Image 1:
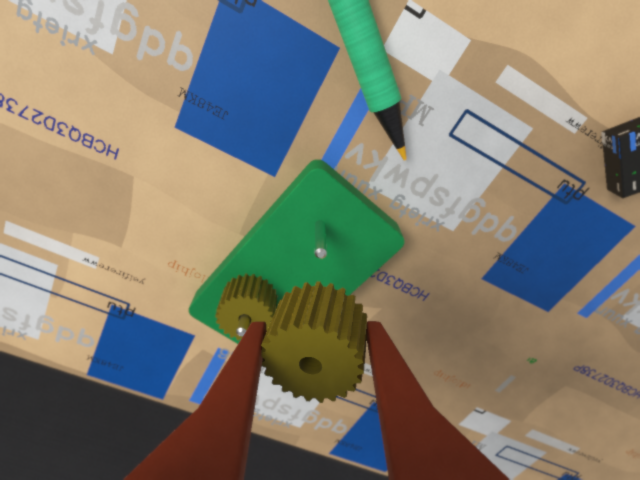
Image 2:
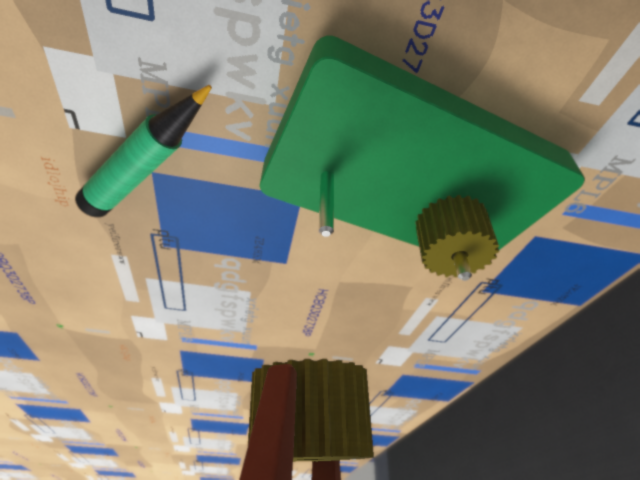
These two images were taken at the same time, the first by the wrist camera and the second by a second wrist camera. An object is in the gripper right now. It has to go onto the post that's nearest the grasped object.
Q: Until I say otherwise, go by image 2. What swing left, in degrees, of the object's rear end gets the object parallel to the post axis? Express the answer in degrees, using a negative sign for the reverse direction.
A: 3.1
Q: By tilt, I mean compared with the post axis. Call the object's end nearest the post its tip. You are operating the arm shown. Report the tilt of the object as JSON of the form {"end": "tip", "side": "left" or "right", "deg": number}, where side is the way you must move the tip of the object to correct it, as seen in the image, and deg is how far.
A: {"end": "tip", "side": "right", "deg": 3.1}
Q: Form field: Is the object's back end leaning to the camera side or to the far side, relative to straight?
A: The back end leans 9.4° to the far side.
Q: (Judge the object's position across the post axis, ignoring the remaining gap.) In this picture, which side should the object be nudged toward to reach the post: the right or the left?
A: It should be nudged toward the right.
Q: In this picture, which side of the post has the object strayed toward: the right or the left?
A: It has strayed toward the left.
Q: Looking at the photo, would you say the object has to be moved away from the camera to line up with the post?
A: No
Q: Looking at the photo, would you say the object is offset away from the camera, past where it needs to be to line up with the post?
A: Yes
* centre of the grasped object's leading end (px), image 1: (321,319)
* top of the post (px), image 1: (320,254)
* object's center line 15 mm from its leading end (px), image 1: (313,353)
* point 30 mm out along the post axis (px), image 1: (321,297)
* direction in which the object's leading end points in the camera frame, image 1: [0.16, -0.47, 0.87]
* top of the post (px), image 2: (326,233)
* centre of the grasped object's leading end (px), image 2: (309,373)
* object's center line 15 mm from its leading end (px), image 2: (310,437)
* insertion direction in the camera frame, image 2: [0.03, -0.76, 0.65]
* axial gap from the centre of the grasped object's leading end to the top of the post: 46.9 mm
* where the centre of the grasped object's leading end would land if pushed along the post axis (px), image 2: (315,236)
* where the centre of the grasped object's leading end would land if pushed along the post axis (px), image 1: (320,247)
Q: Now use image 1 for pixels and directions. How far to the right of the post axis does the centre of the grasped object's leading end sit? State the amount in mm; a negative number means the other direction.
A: -0.1
